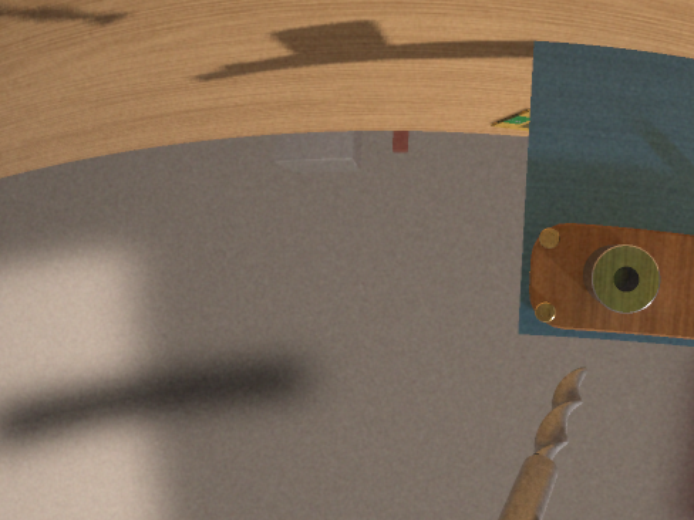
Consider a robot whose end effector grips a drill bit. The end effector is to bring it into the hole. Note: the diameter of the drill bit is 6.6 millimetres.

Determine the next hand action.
Swing the drill bit's back end 14° right and 14° up in the image, pivoting on its leading end. Move the drill bit 16.8 mm right and 21.4 mm up in the image. Then guide it straight in.
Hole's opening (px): (626, 279)
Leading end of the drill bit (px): (576, 376)
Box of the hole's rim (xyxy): [613, 266, 639, 292]
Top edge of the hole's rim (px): (626, 266)
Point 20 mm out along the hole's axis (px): (640, 283)
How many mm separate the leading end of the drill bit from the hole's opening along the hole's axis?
Can't tell exactly from nearly end-on: about 21 to 39 mm. A look from the side would settle it.
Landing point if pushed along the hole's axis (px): (566, 352)
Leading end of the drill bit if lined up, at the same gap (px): (650, 287)
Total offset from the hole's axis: 27.2 mm
